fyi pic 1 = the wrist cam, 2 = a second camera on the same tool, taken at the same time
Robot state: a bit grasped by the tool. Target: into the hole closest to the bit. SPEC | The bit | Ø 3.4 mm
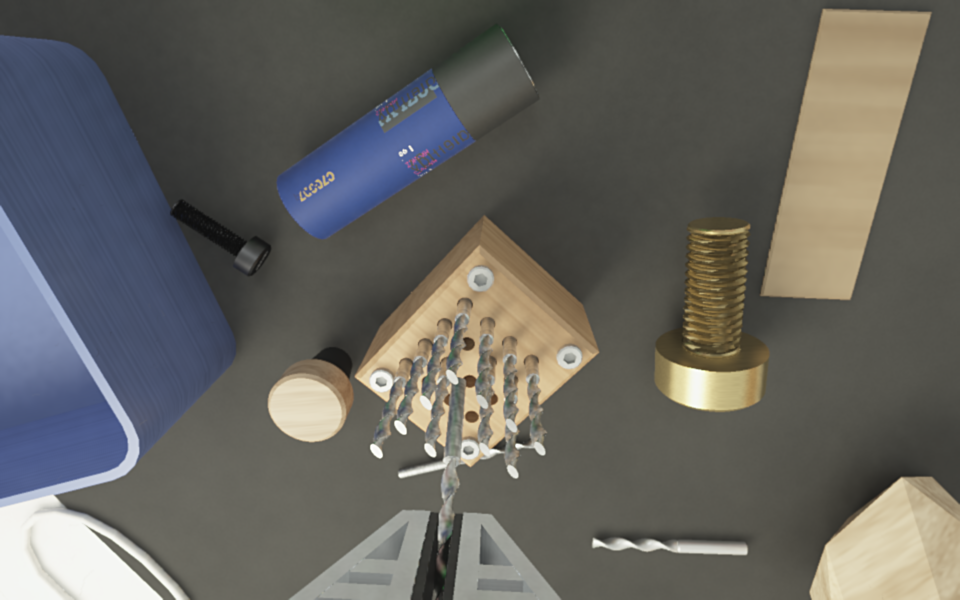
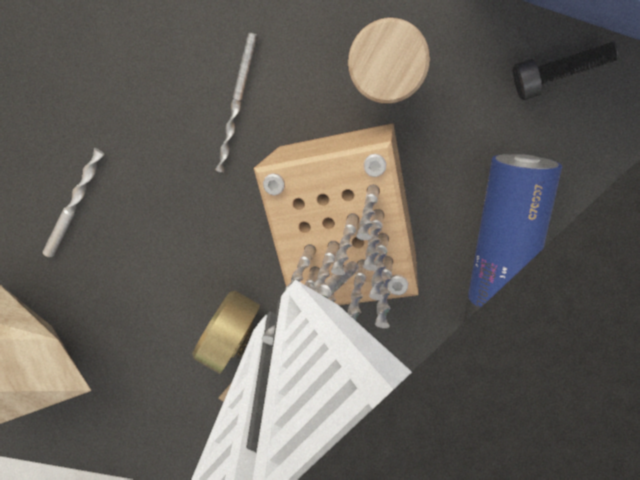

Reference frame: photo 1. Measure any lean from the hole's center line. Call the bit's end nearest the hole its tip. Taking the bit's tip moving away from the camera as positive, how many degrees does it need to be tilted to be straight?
15°
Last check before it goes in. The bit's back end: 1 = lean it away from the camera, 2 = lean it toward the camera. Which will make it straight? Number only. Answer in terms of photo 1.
2
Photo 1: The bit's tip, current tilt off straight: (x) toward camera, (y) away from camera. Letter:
x
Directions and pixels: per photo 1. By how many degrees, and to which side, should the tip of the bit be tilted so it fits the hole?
3° to the right
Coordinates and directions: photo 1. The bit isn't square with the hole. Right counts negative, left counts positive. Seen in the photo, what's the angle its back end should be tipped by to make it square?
3°
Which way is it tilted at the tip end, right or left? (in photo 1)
left
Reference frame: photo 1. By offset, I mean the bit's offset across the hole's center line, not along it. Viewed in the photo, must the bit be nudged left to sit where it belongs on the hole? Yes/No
No
